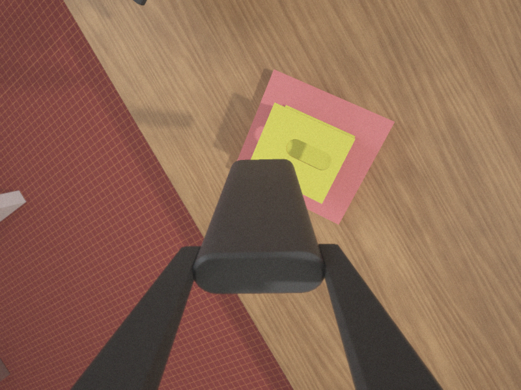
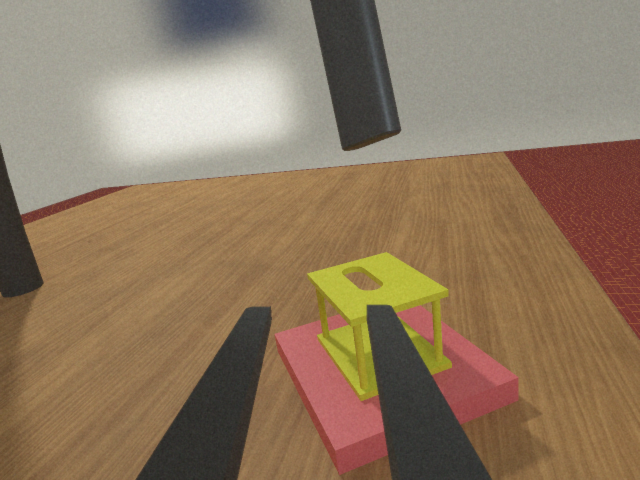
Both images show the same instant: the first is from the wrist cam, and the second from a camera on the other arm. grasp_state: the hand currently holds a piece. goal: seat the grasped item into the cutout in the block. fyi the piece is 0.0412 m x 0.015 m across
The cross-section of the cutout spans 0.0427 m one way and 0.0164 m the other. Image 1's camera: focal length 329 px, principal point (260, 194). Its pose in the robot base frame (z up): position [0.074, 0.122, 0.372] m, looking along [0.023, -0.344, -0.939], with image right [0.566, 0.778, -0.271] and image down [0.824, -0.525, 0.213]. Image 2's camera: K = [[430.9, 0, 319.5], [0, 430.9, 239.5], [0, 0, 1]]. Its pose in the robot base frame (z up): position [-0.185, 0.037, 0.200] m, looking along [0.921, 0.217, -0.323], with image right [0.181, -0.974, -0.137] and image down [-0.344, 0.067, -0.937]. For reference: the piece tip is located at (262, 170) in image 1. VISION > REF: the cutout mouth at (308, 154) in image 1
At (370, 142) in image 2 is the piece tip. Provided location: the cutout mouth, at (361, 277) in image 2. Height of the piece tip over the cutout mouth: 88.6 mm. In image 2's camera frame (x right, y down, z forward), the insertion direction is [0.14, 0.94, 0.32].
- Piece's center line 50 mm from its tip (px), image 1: (261, 197)
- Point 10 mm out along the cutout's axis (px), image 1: (306, 155)
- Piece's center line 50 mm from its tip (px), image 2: (352, 55)
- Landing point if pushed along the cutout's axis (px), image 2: (384, 282)
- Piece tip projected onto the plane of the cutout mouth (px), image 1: (288, 156)
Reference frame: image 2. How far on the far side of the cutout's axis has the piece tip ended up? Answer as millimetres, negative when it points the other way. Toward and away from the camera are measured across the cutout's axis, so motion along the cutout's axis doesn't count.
-10.6
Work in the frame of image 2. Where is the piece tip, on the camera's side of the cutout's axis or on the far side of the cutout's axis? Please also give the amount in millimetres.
Camera's side, 10.6 mm
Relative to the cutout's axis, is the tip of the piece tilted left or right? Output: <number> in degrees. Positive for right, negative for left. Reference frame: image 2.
6
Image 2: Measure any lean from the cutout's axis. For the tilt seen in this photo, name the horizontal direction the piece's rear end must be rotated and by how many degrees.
Right, 6°
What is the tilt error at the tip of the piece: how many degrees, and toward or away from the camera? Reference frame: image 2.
15° toward the camera
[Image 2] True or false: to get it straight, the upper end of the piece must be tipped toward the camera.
True
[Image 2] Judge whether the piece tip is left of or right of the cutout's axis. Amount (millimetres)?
Right, 14.4 mm
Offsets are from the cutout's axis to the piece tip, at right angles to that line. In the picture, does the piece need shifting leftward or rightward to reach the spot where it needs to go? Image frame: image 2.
It needs shifting leftward.
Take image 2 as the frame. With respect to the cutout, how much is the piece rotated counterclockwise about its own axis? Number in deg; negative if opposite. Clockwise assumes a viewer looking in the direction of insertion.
24
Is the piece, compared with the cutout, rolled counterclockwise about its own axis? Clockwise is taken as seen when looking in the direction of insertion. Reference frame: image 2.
Yes
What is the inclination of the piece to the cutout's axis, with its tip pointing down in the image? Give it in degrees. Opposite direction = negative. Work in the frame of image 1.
-7
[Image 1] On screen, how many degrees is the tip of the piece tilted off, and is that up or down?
7°, up
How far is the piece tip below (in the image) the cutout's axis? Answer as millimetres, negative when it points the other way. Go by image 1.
1.9
